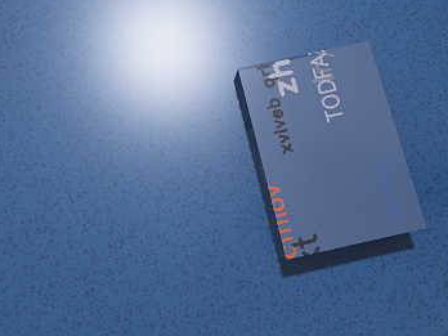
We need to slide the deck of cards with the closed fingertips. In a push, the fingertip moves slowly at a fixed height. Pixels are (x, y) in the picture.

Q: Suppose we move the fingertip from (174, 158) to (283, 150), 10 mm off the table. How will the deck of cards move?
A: It slides along with almost no turn.

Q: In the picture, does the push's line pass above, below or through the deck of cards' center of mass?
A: Through it
